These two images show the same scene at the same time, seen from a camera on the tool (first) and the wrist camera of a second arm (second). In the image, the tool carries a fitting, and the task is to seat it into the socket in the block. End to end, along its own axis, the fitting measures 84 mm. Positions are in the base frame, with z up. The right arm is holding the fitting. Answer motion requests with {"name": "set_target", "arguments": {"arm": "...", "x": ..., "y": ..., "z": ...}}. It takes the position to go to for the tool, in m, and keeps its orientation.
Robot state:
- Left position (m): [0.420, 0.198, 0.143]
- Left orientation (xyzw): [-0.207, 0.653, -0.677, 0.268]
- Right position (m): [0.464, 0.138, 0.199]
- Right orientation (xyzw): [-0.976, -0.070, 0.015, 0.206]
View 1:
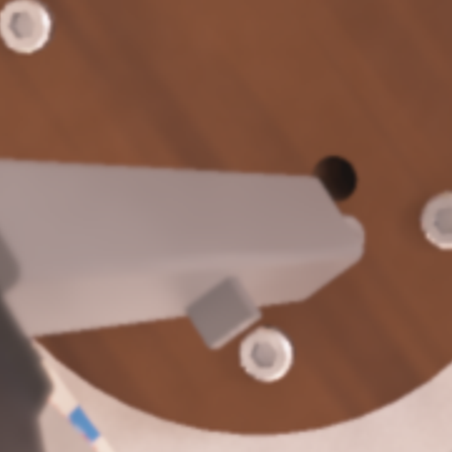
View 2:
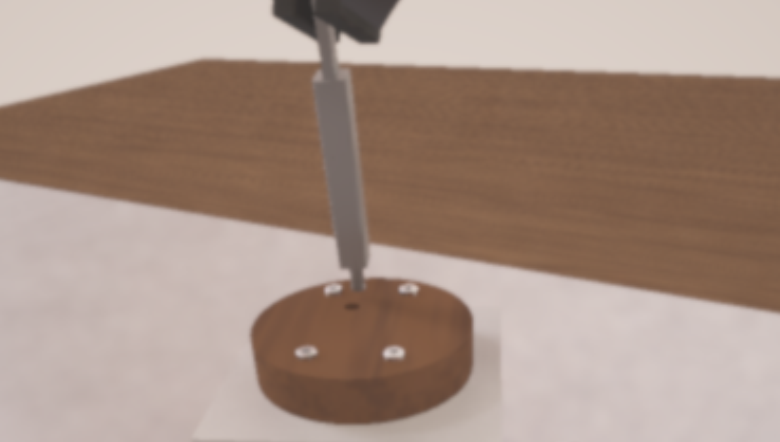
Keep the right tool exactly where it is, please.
{"name": "set_target", "arguments": {"arm": "right", "x": 0.464, "y": 0.138, "z": 0.199}}
